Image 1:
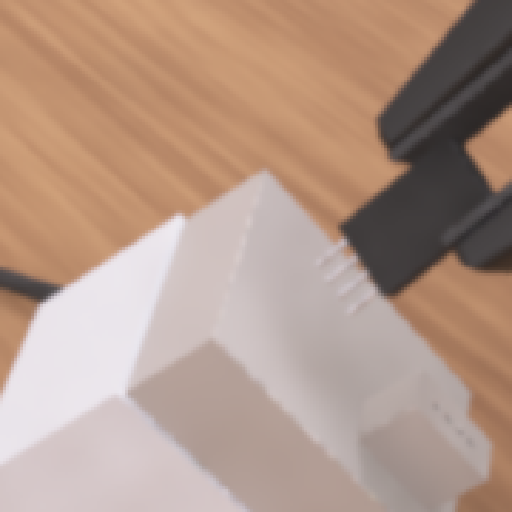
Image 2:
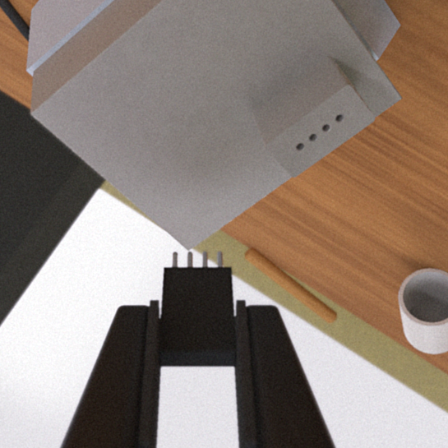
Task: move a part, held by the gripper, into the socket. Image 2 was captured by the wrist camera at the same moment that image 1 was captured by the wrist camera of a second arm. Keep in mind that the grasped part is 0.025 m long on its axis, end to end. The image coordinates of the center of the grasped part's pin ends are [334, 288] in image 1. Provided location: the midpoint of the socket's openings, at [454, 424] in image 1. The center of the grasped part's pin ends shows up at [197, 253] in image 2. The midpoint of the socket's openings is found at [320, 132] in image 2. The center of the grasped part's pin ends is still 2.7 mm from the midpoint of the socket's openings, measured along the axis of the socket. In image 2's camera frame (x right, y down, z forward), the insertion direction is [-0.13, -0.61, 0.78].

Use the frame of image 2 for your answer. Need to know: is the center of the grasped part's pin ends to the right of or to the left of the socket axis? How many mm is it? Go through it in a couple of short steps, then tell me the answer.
Leading end at [197, 253], socket at [320, 132]
Gap along the axis ≈ 2.7 mm
Pushed straight in, it lands at [195, 243]
Its miss has a component of 154.4 px left
Scale that way ≈ 6.03 px/mm
Offset = 154.4 / 6.03 = 25.6 mm
Answer: 25.6 mm left
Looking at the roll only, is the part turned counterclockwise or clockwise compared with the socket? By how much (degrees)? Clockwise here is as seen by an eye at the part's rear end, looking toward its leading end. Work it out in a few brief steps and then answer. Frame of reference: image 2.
Across its leading end, its midline runs from [172, 253] to [222, 253]
Matched to the socket, that would run from [178, 265] to [217, 240]
So it's rolled about 39° clockwise
Answer: 39° clockwise
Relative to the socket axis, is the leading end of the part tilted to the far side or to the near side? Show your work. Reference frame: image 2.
Leading end at [197, 253]
20 mm back along its center line: [197, 334]
If it were straight, that would be at [216, 338]
The difference has a component of 8.7 px to the near side
At about 4.69 px/mm, that's 8.7 / 4.69 = 1.9 mm
Its rear end leans asin(1.9 / 20) = 5° that way, so its leading end points to the far side
Answer: far side
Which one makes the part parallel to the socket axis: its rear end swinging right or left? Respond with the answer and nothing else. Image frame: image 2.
right
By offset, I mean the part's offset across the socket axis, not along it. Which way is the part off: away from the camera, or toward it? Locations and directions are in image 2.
away
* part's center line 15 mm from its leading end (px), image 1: [418, 219]
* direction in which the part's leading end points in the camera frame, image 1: [-0.77, 0.55, 0.33]
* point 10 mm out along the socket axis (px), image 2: [338, 167]
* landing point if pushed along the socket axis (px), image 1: [318, 298]
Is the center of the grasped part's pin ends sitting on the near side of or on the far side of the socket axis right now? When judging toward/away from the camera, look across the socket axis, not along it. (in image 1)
near side
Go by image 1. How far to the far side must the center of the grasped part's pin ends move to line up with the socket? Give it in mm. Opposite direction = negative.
16.0
